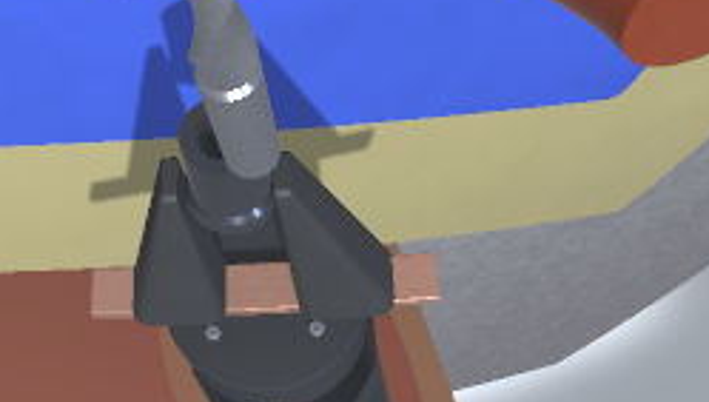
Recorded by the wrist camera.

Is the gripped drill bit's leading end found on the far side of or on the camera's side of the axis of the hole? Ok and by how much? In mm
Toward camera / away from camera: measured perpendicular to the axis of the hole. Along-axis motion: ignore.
7.6 mm to the camera's side

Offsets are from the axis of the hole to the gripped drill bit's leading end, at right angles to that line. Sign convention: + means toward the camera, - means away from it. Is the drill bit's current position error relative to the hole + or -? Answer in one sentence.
The error is +.

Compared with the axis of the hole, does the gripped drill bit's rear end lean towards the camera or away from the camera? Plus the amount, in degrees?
3.8° towards

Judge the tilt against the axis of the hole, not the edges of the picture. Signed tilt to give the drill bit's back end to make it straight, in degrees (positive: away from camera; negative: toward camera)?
+3.8°
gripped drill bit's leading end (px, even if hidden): (252, 154)
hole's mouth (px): (222, 134)
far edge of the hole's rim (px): (219, 109)
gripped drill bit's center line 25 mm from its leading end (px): (238, 108)
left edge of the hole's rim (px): (194, 138)
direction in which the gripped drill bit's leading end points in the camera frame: [0.06, 0.54, 0.84]
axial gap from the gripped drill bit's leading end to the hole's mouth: 2.9 mm
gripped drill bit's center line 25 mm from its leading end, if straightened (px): (246, 99)
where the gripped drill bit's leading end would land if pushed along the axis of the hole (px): (253, 160)
